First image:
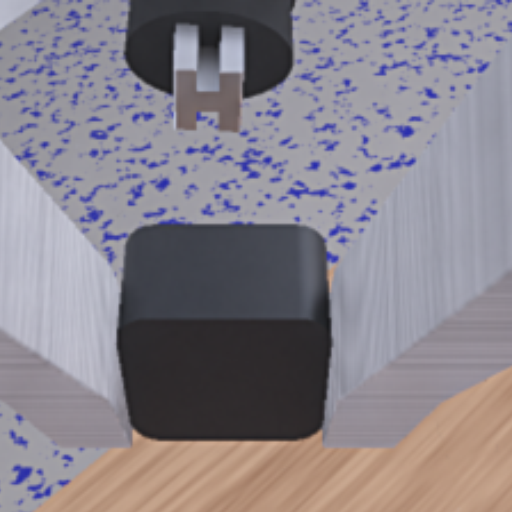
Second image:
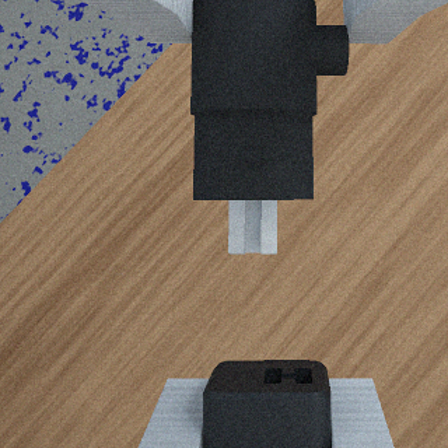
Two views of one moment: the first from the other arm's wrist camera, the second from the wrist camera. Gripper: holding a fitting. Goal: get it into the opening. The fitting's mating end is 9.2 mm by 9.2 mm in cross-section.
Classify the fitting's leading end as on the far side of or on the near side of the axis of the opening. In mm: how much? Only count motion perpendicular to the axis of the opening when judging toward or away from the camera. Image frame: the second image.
near side, 8.2 mm

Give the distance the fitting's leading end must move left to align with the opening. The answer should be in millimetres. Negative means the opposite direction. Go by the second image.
-7.0

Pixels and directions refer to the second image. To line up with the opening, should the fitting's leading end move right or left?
right

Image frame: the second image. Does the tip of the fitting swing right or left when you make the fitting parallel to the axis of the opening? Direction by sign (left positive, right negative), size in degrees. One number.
0

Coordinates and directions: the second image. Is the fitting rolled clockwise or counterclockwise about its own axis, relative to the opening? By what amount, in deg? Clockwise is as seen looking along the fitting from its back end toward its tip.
counterclockwise, 3 degrees

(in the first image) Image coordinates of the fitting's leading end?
(207, 101)

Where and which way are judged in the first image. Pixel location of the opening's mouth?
(257, 286)

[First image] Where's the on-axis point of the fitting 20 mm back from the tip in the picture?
(210, 18)

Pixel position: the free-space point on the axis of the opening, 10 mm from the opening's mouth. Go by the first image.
(257, 232)

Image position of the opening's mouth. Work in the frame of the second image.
(288, 375)

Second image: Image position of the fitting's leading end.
(253, 251)

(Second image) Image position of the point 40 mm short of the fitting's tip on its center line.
(254, 52)

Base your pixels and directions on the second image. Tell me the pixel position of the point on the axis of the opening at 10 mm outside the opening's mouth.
(288, 324)

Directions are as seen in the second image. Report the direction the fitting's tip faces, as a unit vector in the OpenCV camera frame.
[0.00, 0.99, -0.14]

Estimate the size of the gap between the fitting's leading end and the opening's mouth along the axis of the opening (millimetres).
25.7 mm

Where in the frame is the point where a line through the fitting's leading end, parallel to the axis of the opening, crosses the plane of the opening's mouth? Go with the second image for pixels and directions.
(252, 390)

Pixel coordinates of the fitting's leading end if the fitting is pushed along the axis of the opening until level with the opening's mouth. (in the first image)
(203, 233)
